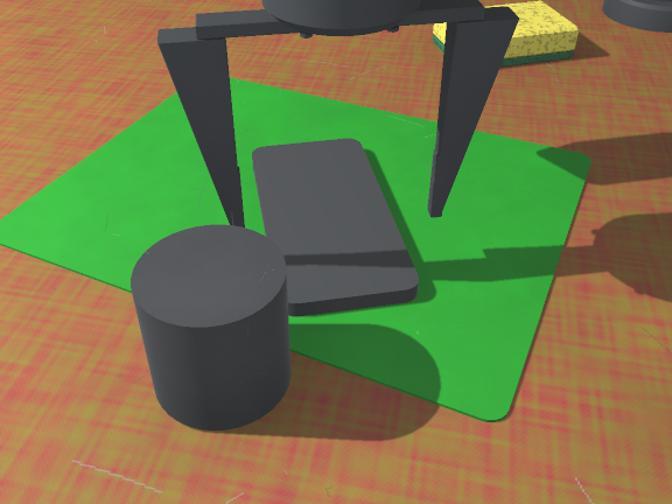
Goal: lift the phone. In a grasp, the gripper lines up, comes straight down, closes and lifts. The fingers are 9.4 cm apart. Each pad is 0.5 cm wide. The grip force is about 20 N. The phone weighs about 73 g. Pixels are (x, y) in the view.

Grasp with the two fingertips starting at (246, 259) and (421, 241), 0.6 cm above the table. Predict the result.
It's held firmly, and lifts cleanly.
